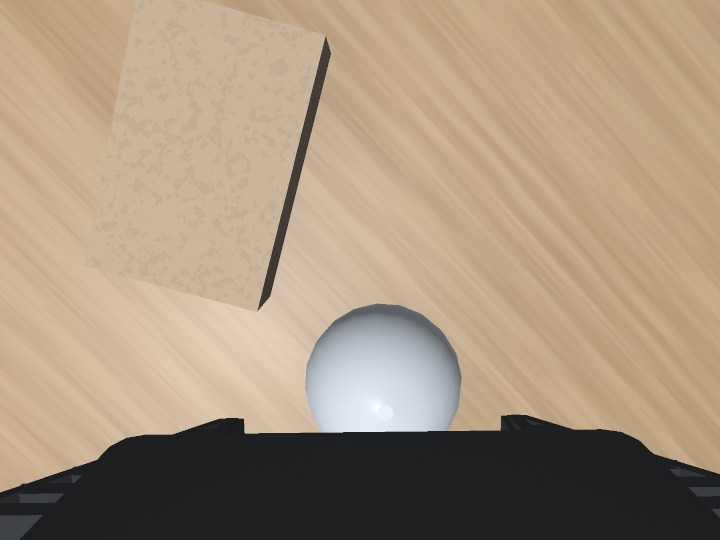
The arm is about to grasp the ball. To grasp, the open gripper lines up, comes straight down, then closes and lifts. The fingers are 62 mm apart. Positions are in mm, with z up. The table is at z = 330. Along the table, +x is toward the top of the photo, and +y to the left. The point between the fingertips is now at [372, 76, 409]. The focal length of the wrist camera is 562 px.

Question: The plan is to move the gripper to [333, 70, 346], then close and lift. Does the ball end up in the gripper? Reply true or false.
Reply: false

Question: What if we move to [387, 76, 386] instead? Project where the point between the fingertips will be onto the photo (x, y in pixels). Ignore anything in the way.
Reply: [371, 342]

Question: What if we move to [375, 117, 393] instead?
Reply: [220, 392]

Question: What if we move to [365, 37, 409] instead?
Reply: [530, 458]

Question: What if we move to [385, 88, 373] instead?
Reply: [330, 336]
